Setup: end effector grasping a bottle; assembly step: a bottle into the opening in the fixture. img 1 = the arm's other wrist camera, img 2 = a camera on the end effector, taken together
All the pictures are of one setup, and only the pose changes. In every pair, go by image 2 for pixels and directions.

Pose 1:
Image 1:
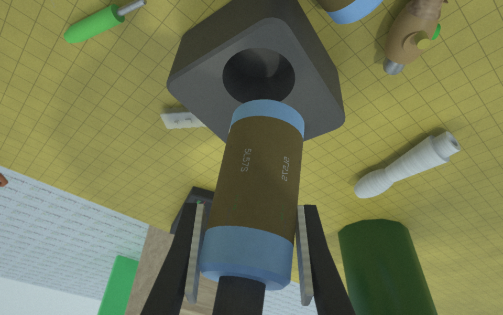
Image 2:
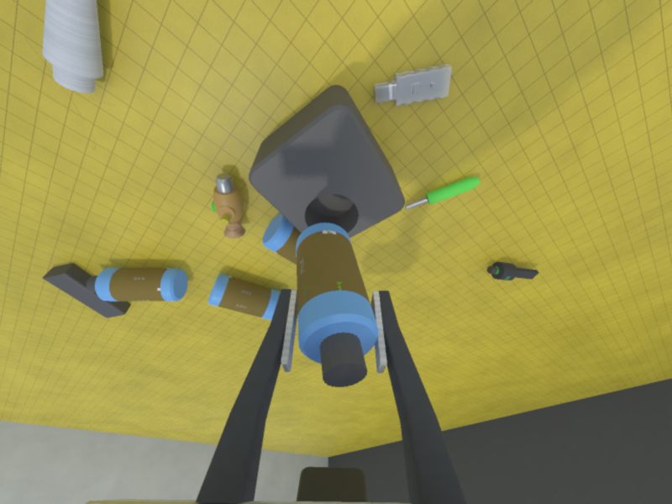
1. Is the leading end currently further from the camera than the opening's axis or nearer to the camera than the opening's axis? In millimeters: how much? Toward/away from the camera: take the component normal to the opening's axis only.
Nearer, 0.4 mm
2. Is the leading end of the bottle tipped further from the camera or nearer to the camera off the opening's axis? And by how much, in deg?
Further, 7.6°
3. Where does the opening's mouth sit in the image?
(331, 217)
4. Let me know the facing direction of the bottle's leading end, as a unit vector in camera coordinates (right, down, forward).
[-0.13, -0.59, 0.79]

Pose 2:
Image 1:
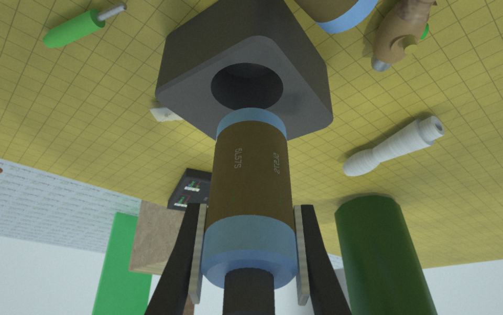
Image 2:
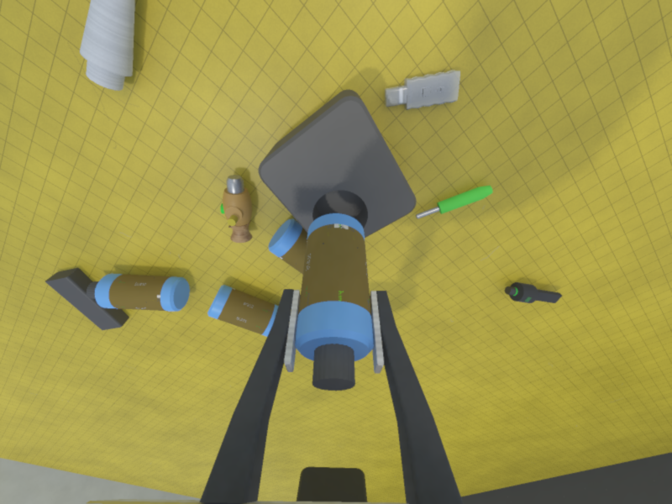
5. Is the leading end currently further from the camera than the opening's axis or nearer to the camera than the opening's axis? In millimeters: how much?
Nearer, 2.0 mm
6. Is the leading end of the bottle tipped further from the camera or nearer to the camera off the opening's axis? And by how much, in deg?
Nearer, 12.6°
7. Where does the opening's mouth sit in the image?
(340, 216)
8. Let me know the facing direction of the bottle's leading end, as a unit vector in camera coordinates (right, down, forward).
[0.01, -0.75, 0.67]

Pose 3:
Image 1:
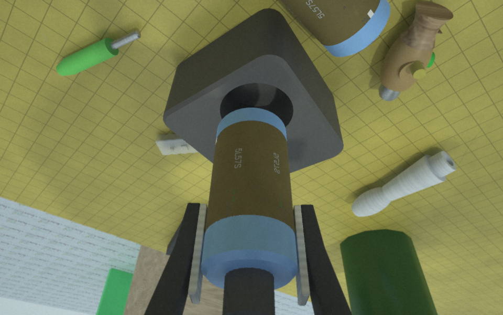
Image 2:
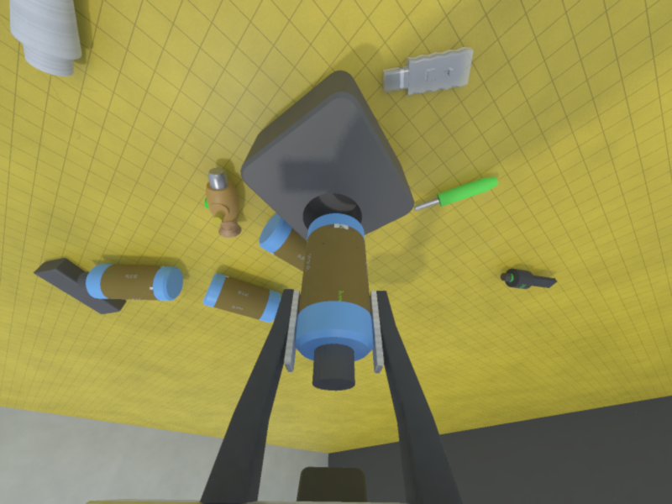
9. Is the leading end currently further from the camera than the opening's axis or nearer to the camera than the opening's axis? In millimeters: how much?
0.0 mm
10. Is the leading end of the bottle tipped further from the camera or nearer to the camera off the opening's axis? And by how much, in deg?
Nearer, 2.7°
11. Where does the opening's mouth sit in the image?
(332, 218)
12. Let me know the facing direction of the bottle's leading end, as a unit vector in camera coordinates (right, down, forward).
[0.01, -0.75, 0.67]

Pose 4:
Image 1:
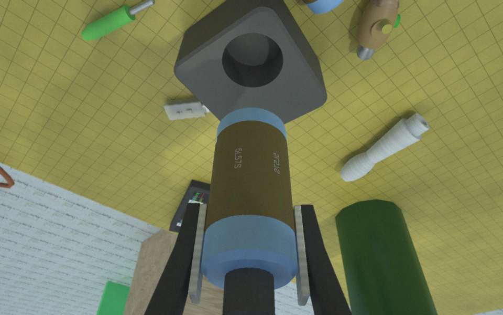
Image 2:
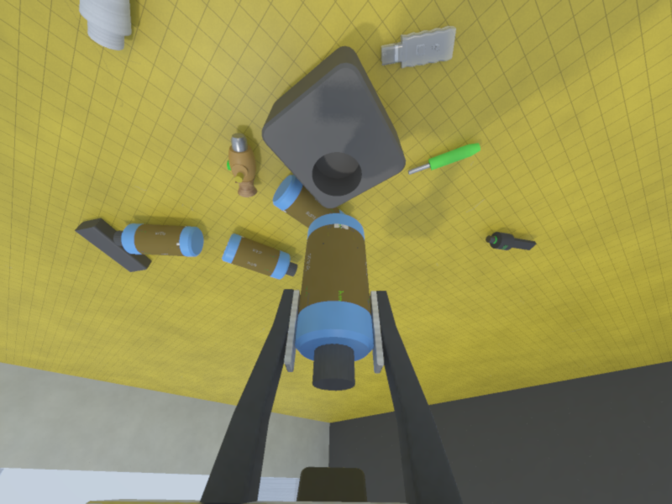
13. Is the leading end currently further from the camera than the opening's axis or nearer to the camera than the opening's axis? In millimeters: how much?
0.0 mm
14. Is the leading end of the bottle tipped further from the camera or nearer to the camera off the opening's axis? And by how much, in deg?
0.0°
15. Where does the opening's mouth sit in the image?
(336, 175)
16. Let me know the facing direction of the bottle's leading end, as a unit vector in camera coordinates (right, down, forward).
[0.01, -0.75, 0.67]

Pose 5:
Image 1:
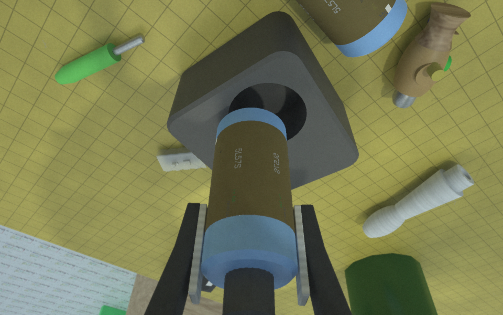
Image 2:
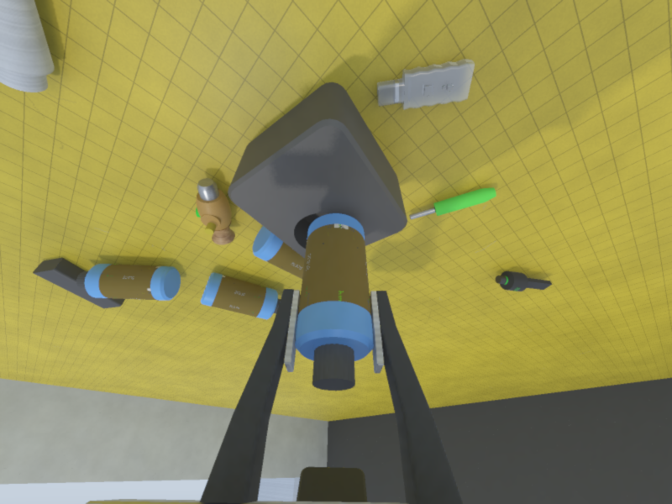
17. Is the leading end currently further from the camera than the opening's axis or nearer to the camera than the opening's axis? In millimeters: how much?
Nearer, 6.1 mm
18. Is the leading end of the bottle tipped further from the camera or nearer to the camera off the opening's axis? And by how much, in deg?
Further, 2.8°
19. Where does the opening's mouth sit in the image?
(324, 235)
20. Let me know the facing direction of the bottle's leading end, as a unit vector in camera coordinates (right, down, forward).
[0.01, -0.75, 0.67]
